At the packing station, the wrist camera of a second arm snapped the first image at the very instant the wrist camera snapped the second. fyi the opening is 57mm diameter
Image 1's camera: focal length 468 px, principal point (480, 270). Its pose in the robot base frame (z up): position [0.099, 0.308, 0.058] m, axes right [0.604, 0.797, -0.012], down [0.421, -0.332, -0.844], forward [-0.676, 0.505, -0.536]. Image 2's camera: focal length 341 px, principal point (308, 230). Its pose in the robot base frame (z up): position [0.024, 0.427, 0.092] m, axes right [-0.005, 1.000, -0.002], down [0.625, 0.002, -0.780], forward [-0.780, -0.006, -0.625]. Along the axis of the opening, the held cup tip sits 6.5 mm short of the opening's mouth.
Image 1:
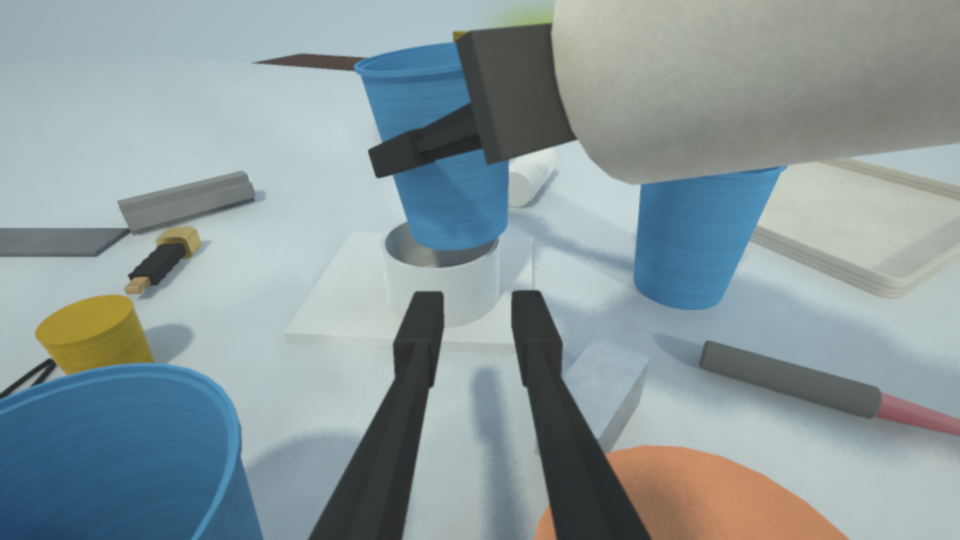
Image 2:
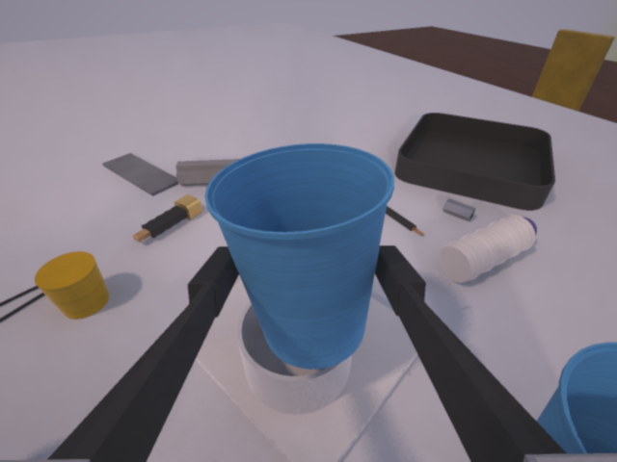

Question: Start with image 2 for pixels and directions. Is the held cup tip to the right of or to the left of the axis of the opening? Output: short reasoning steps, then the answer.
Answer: Tip at (314, 324), opening at (296, 324)
Gap along the axis ≈ 6.5 mm
Pushed straight in, it lands at (314, 331)
Its miss has a component of 18.1 px to the right
Scale that way ≈ 1.92 px/mm
Offset = 18.1 / 1.92 = 9.4 mm
Final answer: Right
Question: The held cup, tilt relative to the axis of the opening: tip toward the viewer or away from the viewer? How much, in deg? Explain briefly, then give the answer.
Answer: Tip at (314, 324)
50 mm back along its center line: (306, 246)
If it were straight, that would be at (315, 250)
The difference has a component of 4.2 px away from the viewer
At about 1.6 px/mm, that's 4.2 / 1.6 = 2.6 mm
Its tail end leans asin(2.6 / 50) = 3° that way, so its tip points toward the viewer
Final answer: 3° toward
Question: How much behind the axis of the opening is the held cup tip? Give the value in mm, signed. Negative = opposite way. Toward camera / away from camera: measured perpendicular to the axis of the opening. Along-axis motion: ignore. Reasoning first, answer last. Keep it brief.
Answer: Image 2: tip at (314, 324), opening at (296, 324)
Image 1: tip at (459, 225), opening at (440, 238)
Let g be the gap along the axis, d the offset away from image 2's camera, and s the offset to the right in image 2
s ≈ 9.4 mm
In image 2 it looks -0.3 mm out along the axis: 0.59 g + 0.81 d - 0.03 s = -0.3
In image 1 it looks 6.3 mm out along the axis: 0.88 g + 0.4 d + 0.26 s = 6.3
Solving: g = 6.6 mm, d = -4.8 mm
Final answer: -4.8
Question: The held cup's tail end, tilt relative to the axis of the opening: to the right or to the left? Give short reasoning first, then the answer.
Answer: Tip at (314, 324)
50 mm back along its center line: (306, 246)
If it were straight, that would be at (315, 250)
The difference has a component of 9.3 px to the left
At about 2.41 px/mm, that's 9.3 / 2.41 = 3.9 mm
Its tail end leans asin(3.9 / 50) = 4° that way, so its tip points to the right
Final answer: Left
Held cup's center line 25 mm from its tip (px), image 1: (453, 179)
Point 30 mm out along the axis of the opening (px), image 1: (436, 184)
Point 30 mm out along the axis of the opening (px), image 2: (294, 285)
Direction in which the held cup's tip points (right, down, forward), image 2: [0.08, 0.81, 0.58]
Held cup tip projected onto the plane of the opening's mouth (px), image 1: (460, 236)
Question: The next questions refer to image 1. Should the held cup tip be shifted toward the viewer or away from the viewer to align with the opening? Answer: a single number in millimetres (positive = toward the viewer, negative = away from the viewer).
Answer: +1.4
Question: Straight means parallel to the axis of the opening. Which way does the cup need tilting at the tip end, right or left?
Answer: Left
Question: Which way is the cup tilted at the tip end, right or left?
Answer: Right
